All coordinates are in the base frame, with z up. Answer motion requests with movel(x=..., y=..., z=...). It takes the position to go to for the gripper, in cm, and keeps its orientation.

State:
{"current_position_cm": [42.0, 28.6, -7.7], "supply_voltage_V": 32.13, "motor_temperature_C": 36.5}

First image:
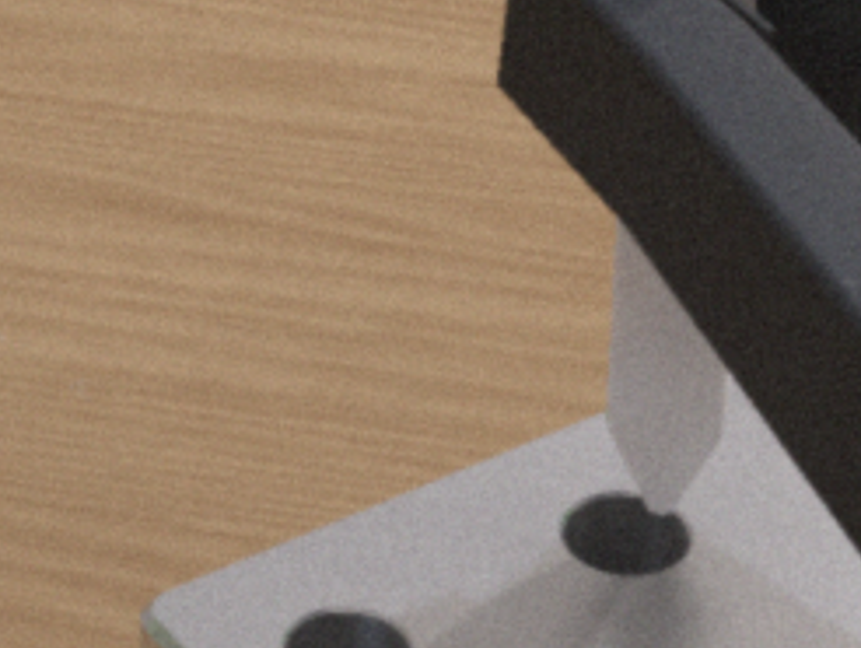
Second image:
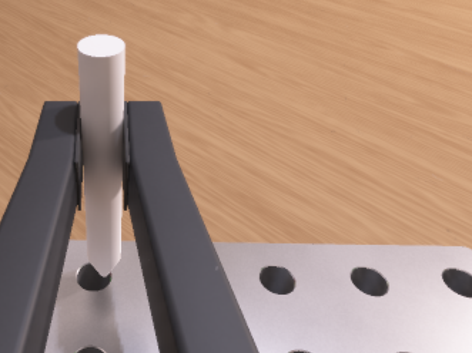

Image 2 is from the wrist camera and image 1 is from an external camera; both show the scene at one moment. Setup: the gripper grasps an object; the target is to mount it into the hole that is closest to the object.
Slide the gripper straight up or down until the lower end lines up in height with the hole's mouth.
movel(x=42.0, y=28.6, z=-7.9)
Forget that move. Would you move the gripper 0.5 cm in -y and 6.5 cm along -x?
movel(x=35.5, y=28.1, z=-7.7)
